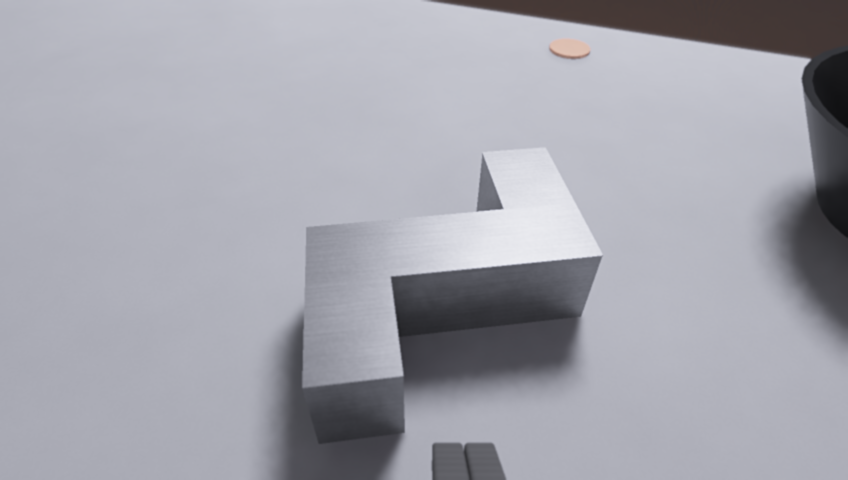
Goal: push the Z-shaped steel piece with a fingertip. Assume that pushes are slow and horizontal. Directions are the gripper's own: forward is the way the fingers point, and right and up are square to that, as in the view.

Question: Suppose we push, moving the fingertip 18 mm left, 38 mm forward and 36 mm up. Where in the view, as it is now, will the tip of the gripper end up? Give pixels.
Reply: (394, 283)

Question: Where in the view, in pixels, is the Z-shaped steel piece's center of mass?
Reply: (449, 273)

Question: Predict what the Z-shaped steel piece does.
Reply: It slides, and turns clockwise by about 15° (seen from above).
